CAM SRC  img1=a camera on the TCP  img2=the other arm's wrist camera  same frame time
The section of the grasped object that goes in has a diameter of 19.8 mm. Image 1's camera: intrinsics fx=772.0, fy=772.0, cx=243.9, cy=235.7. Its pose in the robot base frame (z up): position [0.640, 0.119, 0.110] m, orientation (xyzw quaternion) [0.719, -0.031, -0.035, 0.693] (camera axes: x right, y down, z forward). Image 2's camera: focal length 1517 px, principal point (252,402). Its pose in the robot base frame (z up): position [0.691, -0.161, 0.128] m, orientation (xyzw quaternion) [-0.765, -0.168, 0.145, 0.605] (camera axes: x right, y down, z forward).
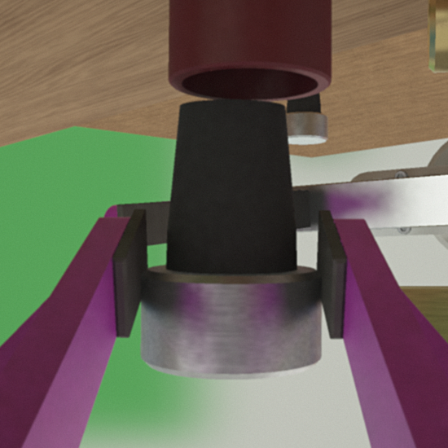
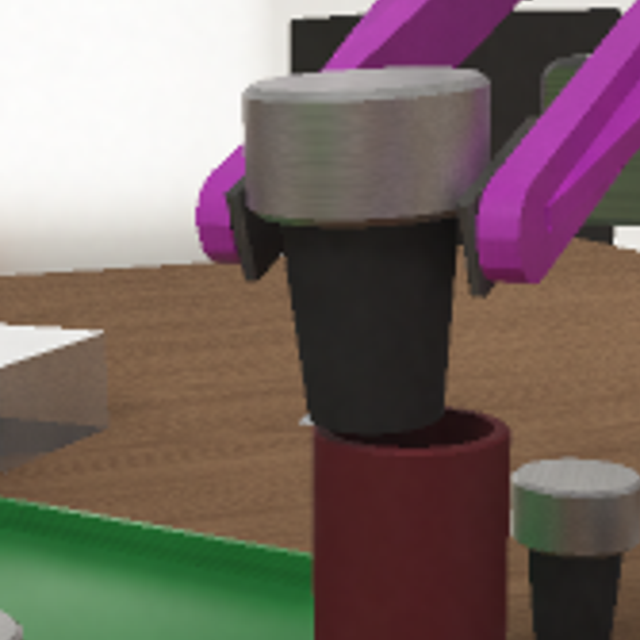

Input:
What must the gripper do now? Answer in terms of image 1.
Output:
Tilt the grasped object's rear end 4° to the near side, pivoting on its tip. Move the grasped object 2.5 mm right and 4.2 mm to the near side. Then guide it straight in.
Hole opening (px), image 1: (249,85)
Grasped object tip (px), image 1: (232,106)
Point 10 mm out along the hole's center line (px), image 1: (249,153)
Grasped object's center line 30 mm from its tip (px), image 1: (231,303)
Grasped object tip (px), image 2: (375,413)
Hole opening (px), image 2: (410,426)
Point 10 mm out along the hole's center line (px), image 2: (411,344)
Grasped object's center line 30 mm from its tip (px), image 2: (367,159)
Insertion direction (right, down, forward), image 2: [0.02, 0.97, 0.23]
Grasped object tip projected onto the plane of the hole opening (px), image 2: (375,431)
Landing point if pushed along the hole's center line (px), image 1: (232,91)

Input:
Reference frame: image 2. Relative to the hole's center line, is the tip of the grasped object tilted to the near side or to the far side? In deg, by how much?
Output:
Far side, 4°

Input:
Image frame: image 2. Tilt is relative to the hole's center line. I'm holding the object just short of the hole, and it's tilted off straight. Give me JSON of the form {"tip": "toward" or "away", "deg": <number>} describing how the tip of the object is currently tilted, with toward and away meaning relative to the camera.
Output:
{"tip": "away", "deg": 4}

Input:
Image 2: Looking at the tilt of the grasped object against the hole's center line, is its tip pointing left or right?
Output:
Right
